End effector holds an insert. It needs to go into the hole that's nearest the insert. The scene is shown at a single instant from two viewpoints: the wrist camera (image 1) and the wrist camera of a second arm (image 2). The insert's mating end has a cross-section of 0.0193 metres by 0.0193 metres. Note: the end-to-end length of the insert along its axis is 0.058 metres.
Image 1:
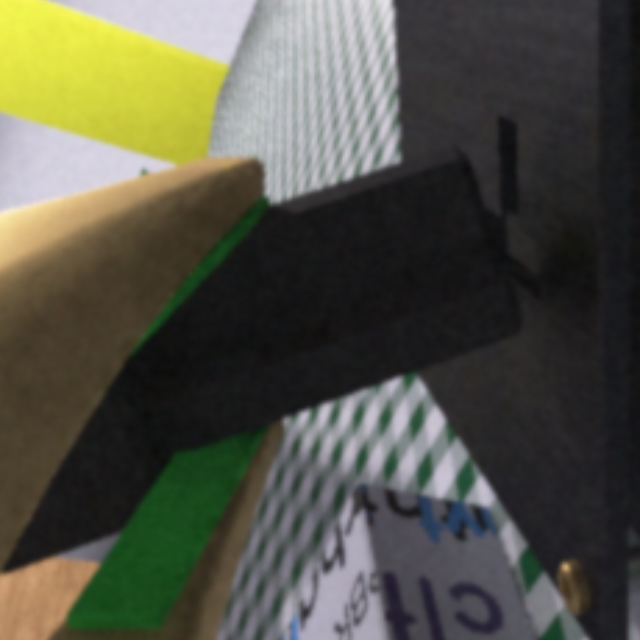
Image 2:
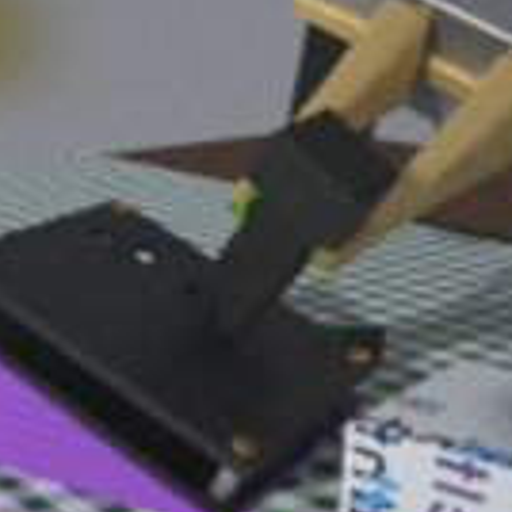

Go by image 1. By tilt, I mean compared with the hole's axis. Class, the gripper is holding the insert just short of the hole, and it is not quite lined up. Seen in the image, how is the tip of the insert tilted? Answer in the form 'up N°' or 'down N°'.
up 12°
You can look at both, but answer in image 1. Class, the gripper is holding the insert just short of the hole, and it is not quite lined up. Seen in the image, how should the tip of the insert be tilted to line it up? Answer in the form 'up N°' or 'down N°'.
down 12°
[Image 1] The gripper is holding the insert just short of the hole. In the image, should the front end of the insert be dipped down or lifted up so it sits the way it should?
down
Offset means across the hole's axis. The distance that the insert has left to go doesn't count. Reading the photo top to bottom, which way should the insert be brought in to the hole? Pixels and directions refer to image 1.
Toward the top
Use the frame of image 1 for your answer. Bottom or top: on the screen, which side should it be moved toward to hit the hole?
top
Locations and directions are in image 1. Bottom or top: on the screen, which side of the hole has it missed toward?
bottom
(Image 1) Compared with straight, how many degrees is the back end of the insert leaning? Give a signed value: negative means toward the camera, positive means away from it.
+14°
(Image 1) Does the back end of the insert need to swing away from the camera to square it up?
No
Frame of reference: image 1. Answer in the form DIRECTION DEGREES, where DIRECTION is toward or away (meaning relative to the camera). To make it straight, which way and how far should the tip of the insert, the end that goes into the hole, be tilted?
away 14
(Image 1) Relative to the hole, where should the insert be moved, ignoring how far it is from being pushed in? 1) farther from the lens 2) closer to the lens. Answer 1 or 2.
1
